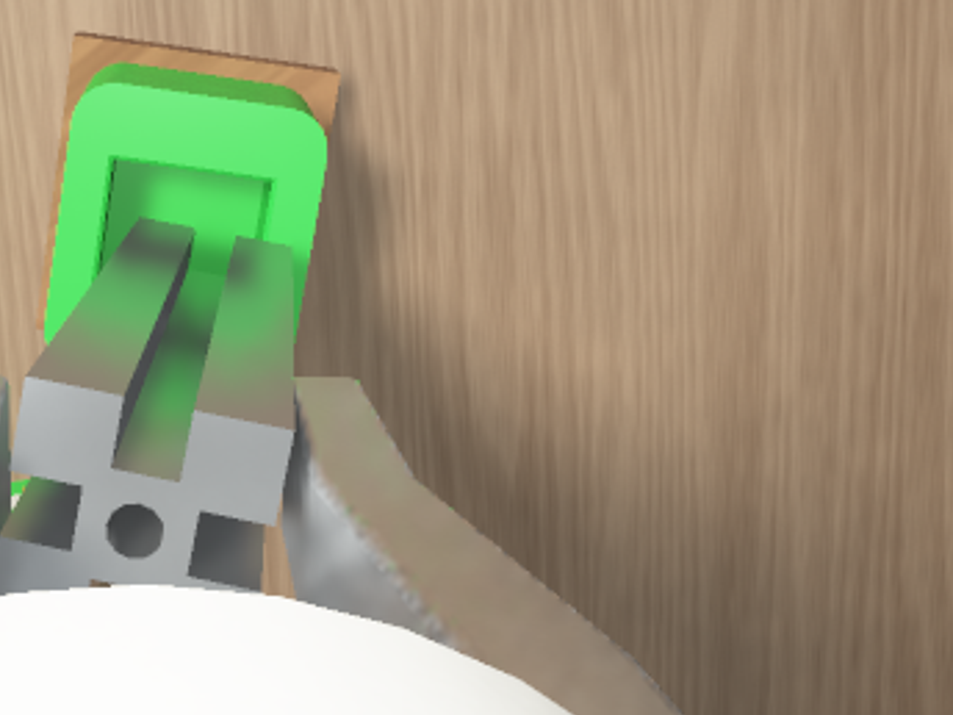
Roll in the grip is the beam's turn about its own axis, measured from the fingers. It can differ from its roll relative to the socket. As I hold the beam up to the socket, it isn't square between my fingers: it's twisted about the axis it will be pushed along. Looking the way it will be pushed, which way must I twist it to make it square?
Counterclockwise
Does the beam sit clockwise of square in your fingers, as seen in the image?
Yes
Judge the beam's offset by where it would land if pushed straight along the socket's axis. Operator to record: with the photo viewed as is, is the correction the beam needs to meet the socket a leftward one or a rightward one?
Leftward
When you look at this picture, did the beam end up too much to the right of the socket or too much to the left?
right
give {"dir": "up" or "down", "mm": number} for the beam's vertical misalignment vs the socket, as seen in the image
{"dir": "down", "mm": 10.9}
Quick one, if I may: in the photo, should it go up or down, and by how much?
Up, 10.9 mm
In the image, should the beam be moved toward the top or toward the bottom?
Top
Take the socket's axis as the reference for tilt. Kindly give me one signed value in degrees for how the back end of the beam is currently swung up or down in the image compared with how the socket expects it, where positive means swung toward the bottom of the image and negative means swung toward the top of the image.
-4°
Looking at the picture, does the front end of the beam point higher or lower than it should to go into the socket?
lower
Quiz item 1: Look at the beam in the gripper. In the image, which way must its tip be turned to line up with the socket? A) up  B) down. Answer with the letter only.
A
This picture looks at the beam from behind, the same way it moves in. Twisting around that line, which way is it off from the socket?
Clockwise.
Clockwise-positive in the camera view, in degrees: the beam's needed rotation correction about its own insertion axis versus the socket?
-2°
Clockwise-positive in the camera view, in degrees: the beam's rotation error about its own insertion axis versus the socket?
2°
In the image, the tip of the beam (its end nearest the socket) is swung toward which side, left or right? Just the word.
right
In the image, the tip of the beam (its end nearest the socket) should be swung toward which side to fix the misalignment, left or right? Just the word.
left
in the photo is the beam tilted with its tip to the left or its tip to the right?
right
